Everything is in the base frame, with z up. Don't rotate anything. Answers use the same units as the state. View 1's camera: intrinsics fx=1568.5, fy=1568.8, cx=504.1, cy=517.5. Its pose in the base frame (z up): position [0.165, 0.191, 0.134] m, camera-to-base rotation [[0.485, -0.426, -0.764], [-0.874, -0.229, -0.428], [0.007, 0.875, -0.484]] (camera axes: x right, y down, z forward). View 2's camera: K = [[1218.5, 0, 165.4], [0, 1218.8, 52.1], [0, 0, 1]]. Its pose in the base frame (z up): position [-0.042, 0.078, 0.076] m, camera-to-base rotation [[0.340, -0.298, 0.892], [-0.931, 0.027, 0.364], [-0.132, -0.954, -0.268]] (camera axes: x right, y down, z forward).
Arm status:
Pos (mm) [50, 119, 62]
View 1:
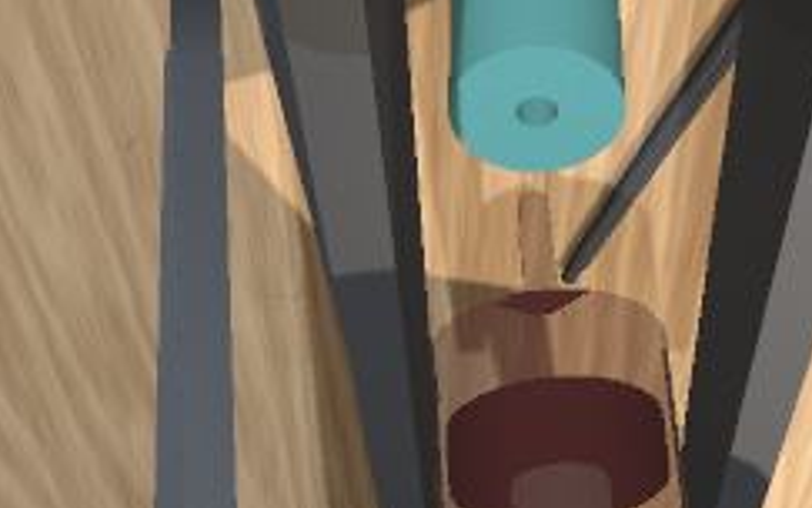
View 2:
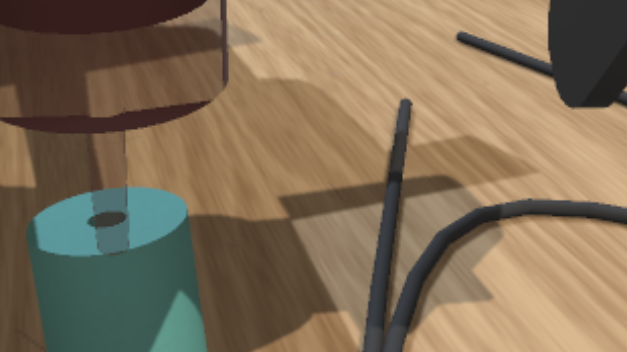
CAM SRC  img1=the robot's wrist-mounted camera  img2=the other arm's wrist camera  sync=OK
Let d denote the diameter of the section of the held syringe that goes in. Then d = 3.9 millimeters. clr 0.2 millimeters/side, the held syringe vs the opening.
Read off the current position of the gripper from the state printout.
[50, 119, 62]

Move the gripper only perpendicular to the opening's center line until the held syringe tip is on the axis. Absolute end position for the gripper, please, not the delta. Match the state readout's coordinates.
[60, 124, 62]

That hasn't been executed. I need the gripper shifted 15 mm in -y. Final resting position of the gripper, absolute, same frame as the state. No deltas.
[50, 104, 62]
